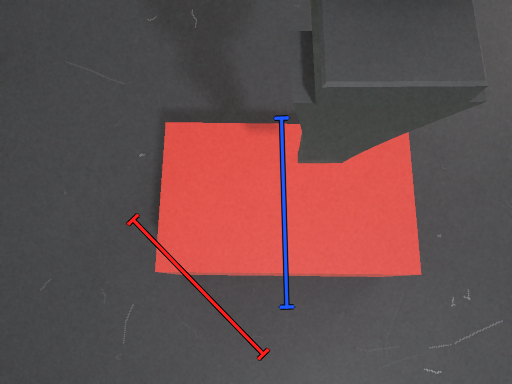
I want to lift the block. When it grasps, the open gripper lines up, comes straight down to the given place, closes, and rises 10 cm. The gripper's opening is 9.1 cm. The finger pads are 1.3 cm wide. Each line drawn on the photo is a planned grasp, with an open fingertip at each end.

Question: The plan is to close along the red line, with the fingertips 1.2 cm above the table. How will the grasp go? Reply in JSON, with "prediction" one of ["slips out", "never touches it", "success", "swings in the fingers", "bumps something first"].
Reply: {"prediction": "slips out"}
